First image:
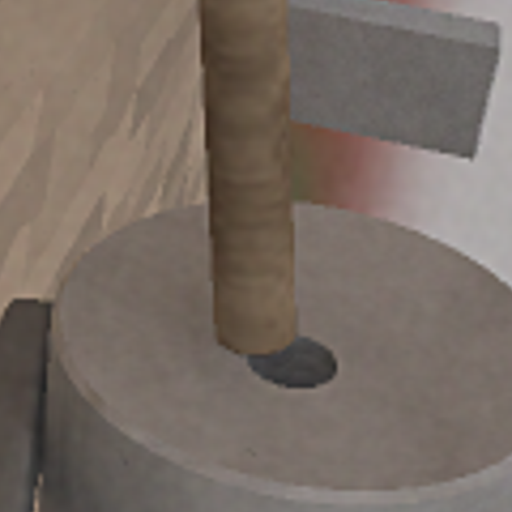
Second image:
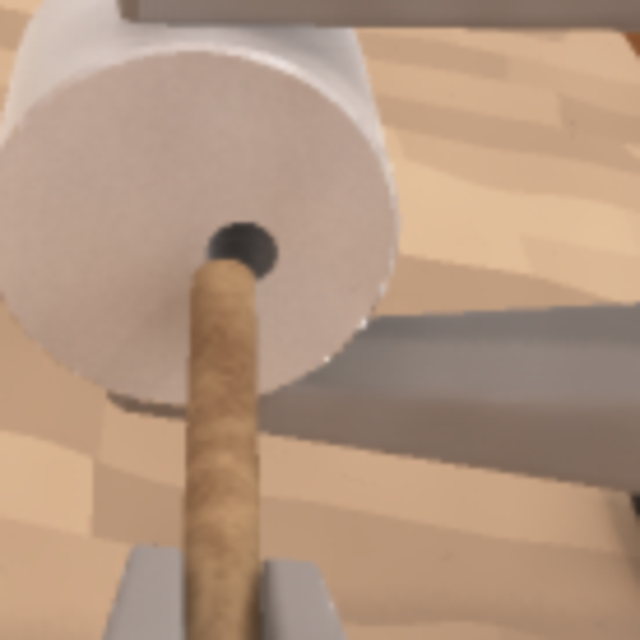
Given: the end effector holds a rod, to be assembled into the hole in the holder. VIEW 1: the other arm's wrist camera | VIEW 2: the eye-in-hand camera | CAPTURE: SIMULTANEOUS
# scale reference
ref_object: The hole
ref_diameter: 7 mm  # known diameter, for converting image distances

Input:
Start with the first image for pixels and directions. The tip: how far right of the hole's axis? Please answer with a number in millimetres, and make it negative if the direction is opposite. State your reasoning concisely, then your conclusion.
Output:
Tip at [255, 338], hole at [291, 360]
Gap along the axis ≈ 0.5 mm
Pushed straight in, it lands at [254, 344]
Its miss has a component of 38.7 px left
Scale that way ≈ 13.17 px/mm
Offset = 38.7 / 13.17 = 2.9 mm
Answer: -2.9
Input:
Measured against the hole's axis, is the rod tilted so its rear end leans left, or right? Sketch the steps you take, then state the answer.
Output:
Tip at [255, 338]
20 mm back along its center line: [246, 100]
If it were straight, that would be at [287, 104]
The difference has a component of 40.9 px left
At about 14.01 px/mm, that's 40.9 / 14.01 = 2.9 mm
Its rear end leans asin(2.9 / 20) = 8° that way, so its tip points right
Answer: Left
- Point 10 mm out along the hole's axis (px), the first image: [308, 246]
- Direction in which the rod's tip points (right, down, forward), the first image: [0.06, 0.93, 0.37]
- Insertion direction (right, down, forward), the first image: [-0.08, 0.92, 0.39]
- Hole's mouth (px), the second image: [242, 253]
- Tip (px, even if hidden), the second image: [223, 280]
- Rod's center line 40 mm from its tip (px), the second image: [220, 607]
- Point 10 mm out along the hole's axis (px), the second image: [245, 308]
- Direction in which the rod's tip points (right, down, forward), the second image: [0.10, -0.60, 0.79]
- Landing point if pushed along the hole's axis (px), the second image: [223, 277]
